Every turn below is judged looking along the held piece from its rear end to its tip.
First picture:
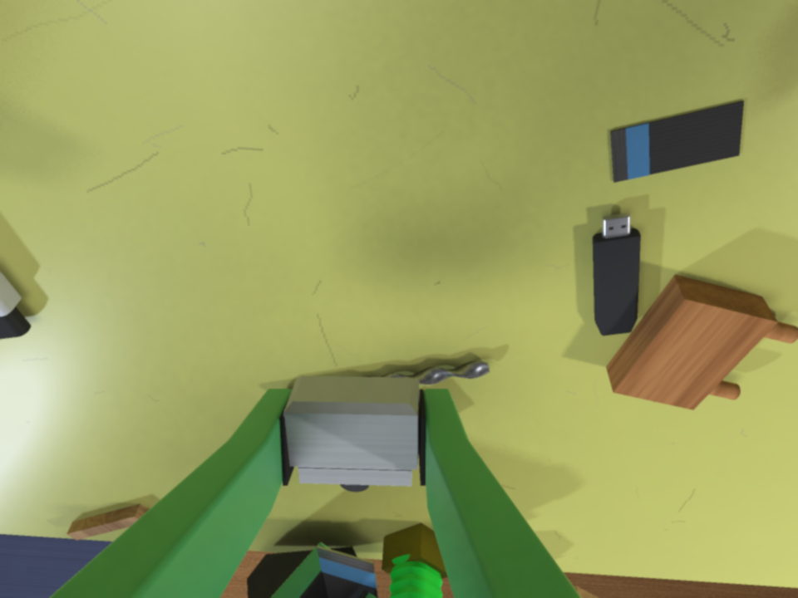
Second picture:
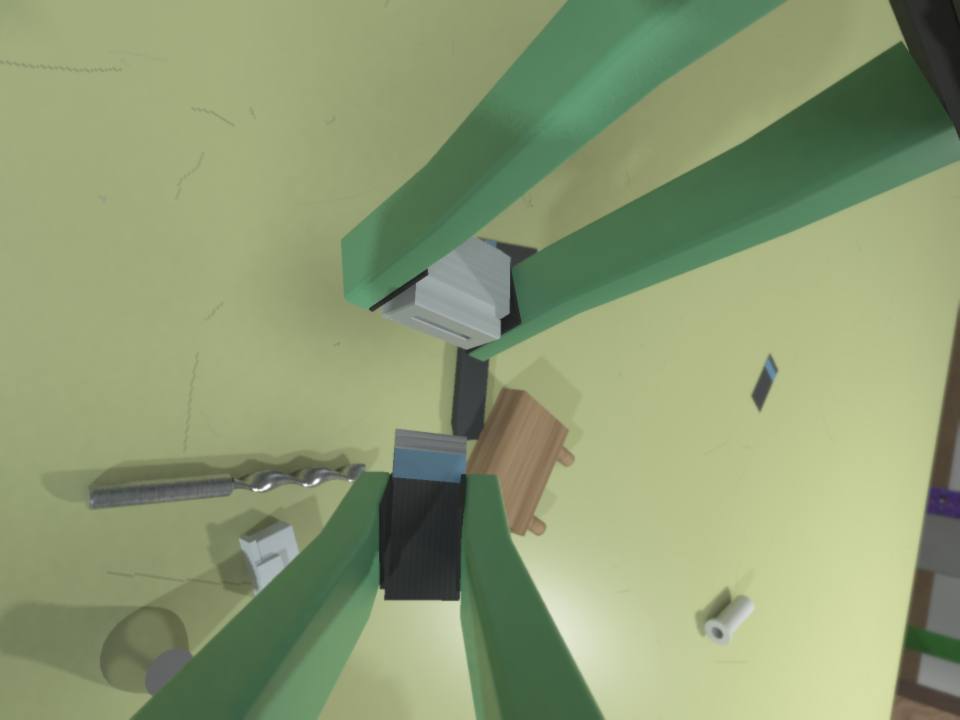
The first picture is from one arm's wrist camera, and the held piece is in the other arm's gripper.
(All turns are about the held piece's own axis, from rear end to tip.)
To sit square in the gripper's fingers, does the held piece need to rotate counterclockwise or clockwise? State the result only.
counterclockwise
